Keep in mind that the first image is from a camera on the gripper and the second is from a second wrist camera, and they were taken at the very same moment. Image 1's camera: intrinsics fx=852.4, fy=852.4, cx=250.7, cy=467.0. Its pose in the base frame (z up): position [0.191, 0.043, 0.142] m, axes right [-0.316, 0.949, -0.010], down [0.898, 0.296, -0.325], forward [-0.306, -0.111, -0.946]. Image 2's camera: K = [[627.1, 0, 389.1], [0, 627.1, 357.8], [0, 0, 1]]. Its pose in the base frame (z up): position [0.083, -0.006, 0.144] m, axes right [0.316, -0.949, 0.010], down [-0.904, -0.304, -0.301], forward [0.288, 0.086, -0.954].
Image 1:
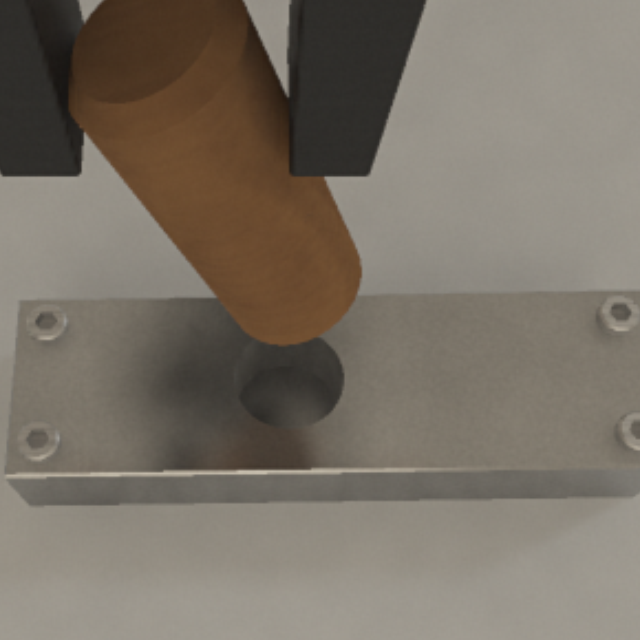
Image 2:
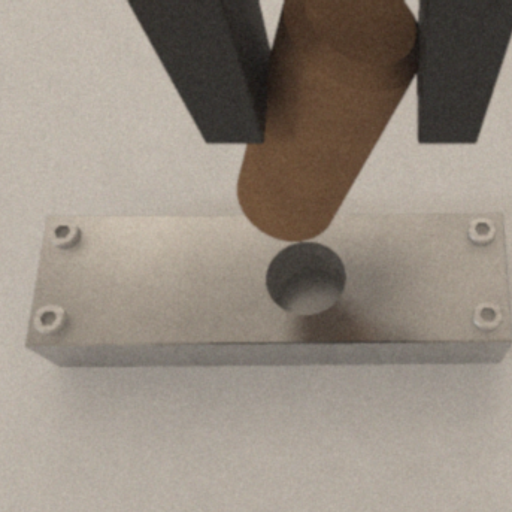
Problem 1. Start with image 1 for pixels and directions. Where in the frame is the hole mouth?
[289, 377]
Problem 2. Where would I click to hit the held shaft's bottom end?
[298, 289]
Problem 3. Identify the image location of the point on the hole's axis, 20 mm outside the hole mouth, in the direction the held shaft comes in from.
[293, 317]
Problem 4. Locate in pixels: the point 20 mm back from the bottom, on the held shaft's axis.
[242, 198]
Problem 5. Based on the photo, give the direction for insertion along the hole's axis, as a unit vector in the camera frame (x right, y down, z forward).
[0.01, 0.33, 0.95]
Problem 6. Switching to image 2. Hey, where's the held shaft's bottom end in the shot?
[285, 201]
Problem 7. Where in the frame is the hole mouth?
[305, 277]
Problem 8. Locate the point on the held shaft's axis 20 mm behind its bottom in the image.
[312, 134]
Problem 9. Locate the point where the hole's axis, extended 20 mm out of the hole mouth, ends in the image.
[293, 233]
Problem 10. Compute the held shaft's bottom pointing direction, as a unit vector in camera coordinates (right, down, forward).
[-0.35, 0.28, 0.89]
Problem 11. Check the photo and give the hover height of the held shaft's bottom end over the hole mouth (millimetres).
29
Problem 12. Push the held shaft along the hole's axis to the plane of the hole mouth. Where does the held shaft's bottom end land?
[305, 272]
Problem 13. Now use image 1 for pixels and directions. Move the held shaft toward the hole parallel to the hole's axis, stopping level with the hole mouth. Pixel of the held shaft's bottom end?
[290, 384]
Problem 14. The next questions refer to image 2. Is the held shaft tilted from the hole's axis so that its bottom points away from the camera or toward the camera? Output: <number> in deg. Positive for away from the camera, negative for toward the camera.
+6
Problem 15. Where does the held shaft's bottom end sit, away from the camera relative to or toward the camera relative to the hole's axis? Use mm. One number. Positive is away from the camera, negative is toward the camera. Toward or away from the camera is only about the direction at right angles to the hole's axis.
+1
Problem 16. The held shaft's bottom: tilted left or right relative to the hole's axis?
Left
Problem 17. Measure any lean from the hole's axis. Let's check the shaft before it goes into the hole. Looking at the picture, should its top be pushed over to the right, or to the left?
Left
